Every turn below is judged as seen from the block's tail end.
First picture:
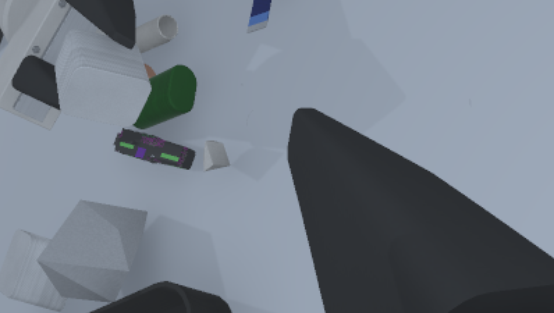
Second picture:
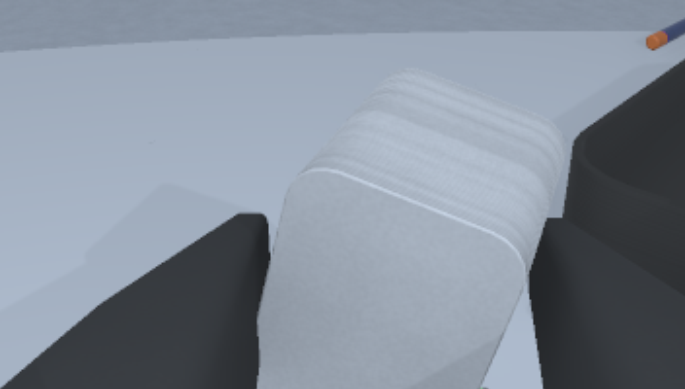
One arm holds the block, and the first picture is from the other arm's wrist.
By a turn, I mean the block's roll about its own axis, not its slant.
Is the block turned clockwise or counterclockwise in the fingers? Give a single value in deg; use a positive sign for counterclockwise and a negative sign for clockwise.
-14
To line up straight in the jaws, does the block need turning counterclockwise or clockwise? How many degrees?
counterclockwise, 14°
